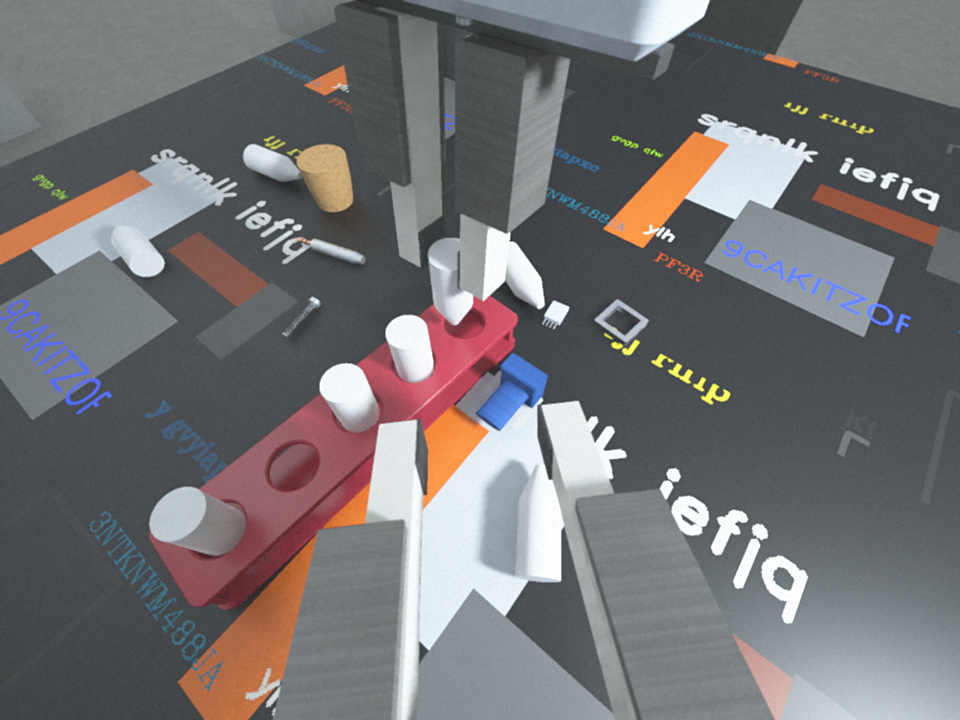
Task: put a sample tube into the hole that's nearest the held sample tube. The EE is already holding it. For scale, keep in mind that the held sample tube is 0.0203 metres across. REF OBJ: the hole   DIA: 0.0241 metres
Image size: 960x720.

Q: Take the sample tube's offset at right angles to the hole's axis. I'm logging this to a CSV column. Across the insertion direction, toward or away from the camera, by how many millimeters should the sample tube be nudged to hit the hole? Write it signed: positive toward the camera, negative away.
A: -6
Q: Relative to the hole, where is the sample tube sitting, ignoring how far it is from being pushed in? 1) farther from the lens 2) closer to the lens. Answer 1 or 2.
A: 2
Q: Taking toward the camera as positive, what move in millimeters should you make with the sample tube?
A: -6 mm
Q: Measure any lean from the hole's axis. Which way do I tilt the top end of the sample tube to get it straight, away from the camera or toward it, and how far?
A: Away from the camera, 2 degrees
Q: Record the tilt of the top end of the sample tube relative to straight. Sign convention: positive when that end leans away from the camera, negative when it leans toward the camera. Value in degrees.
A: -2°
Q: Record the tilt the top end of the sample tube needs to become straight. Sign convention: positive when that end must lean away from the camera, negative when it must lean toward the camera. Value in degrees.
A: 2°
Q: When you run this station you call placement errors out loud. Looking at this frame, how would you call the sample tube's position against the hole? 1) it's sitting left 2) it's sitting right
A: 1
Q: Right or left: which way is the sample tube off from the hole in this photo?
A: It's off to the left.
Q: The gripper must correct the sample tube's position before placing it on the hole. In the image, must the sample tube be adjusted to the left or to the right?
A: To the right
